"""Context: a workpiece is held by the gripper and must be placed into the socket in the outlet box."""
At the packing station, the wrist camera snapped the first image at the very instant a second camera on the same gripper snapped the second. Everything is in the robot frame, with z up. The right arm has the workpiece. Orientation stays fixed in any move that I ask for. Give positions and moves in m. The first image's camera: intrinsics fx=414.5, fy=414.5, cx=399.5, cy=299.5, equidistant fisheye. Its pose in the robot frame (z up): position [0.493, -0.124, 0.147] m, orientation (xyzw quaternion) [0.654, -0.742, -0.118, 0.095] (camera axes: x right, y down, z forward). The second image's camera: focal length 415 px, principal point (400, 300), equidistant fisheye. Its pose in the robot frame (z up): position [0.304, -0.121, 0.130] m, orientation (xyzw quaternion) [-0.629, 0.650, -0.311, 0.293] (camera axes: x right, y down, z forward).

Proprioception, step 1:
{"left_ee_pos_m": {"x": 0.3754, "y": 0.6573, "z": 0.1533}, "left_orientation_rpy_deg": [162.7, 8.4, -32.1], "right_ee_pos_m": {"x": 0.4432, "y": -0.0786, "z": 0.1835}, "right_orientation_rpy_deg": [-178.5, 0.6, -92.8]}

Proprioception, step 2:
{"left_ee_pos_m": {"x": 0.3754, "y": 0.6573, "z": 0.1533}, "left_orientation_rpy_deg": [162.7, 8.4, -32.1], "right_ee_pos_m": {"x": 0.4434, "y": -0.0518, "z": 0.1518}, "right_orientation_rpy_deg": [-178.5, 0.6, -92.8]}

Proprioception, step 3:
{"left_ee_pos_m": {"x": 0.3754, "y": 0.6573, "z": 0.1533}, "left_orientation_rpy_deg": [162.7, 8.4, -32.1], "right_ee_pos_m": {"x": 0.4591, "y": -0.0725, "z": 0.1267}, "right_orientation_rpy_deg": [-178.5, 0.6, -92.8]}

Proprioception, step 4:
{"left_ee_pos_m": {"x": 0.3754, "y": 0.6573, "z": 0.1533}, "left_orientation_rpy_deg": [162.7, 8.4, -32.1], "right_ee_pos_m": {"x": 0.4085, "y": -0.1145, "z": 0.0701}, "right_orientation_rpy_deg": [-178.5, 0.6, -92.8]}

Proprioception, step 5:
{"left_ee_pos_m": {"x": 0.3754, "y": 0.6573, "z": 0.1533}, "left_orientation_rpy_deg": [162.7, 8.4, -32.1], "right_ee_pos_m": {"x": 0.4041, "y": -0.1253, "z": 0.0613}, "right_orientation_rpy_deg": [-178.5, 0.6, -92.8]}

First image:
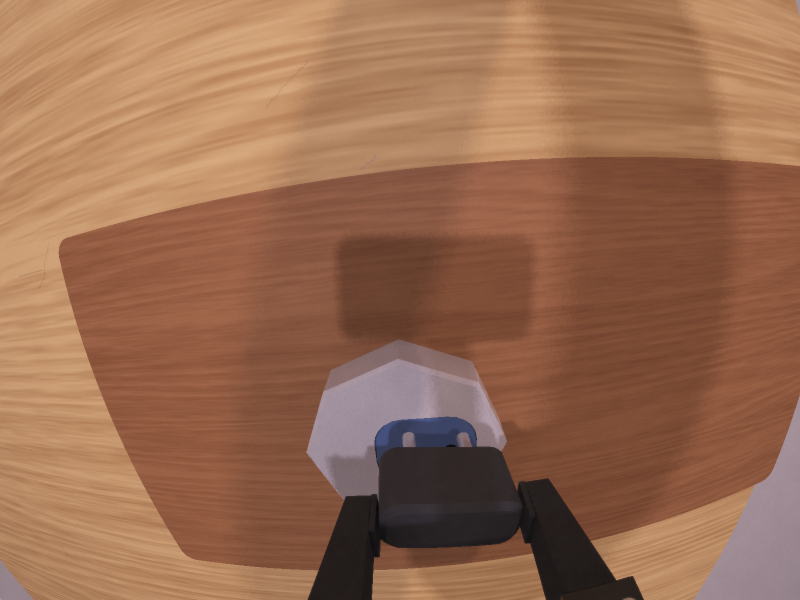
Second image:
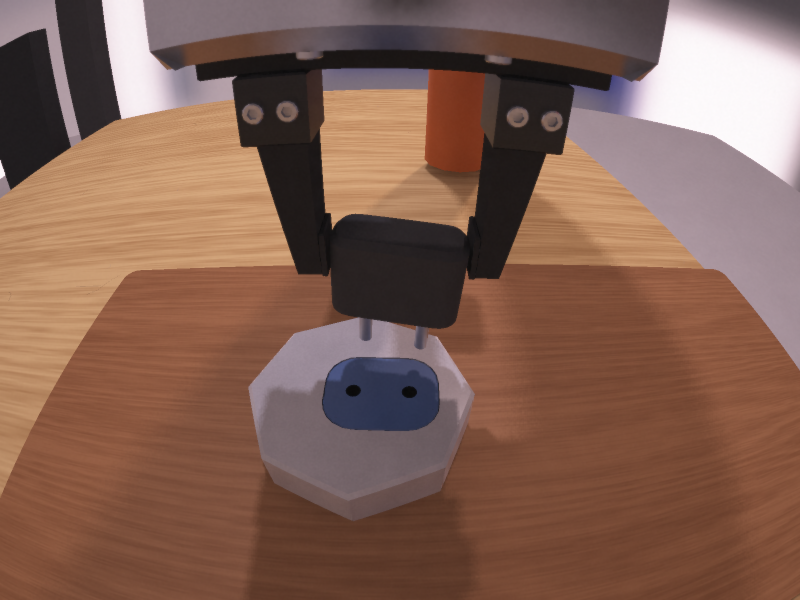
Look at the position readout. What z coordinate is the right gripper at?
0.0613

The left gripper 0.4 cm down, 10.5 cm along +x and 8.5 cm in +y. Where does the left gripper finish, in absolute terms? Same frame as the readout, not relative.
{"x": 0.4804, "y": 0.7423, "z": 0.1493}

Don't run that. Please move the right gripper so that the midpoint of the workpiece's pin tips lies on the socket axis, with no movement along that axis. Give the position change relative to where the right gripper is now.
{"x": -0.0140, "y": 0.0043, "z": 0.0000}
